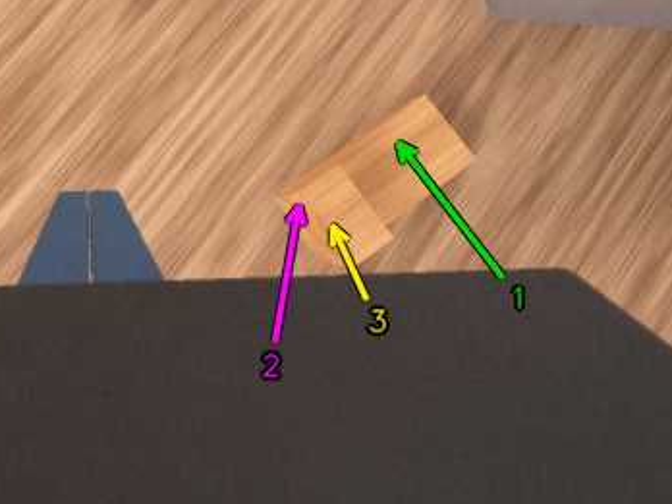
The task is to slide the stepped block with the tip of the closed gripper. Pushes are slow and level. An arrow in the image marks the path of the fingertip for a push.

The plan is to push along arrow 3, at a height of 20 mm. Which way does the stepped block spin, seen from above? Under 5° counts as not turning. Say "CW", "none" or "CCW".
CW

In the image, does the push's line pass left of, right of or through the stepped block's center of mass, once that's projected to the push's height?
Left of it

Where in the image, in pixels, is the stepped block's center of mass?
(364, 187)

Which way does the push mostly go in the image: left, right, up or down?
up

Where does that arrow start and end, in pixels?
From (365, 297) to (333, 227)
